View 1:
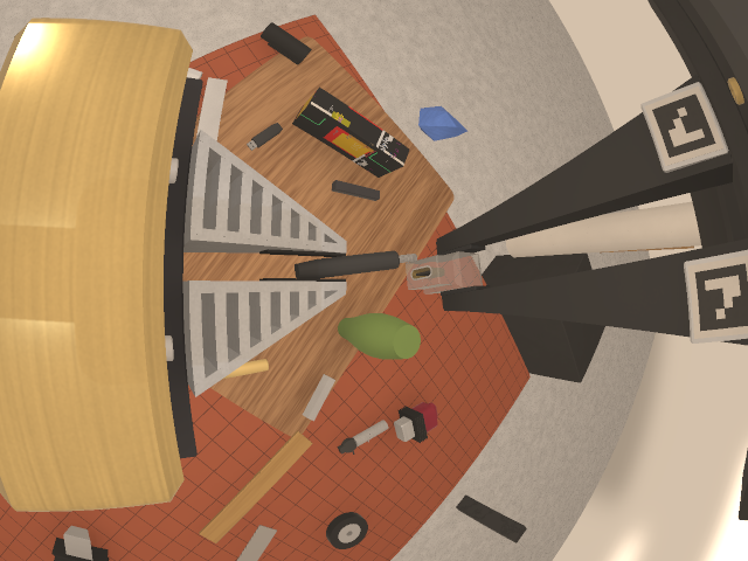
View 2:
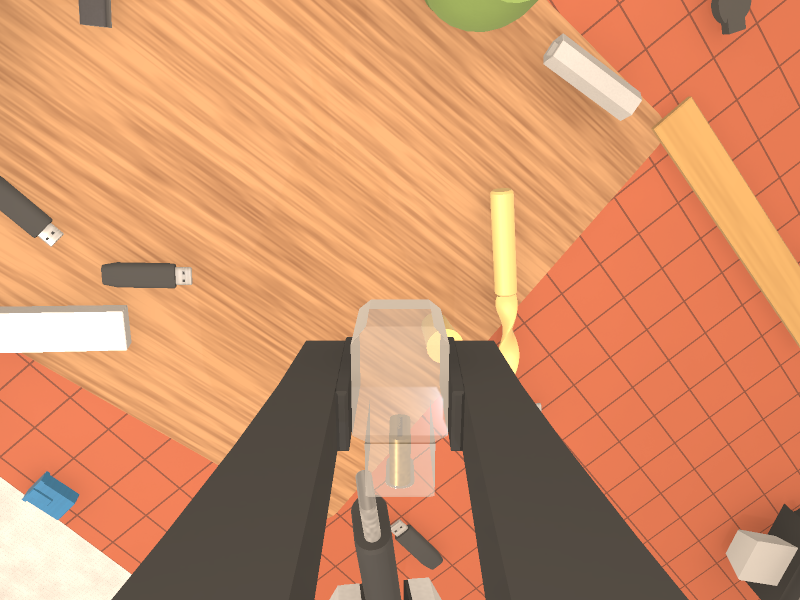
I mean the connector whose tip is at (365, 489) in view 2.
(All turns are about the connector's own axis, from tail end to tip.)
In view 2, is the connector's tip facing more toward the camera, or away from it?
Toward

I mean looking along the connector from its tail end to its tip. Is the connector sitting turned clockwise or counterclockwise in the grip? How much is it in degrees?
1° clockwise

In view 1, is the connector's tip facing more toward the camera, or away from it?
Away
